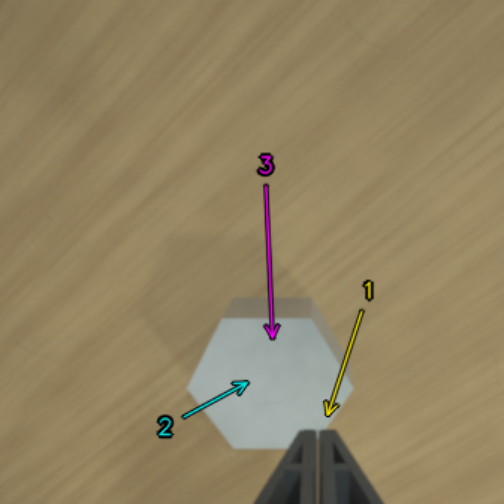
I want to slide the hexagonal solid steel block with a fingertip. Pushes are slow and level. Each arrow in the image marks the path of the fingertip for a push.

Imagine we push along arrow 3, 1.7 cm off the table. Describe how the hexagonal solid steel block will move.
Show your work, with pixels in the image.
The push goes from (265, 185) to (272, 337).
In the image, it goes mostly down.
The center of mass is at (272, 373). Projected to the push's height, it's at (271, 378).
The push's line passes through the center of mass.
Pushing down, through the center of mass, slides it with almost no turn.
Answer: It slides along with almost no turn.
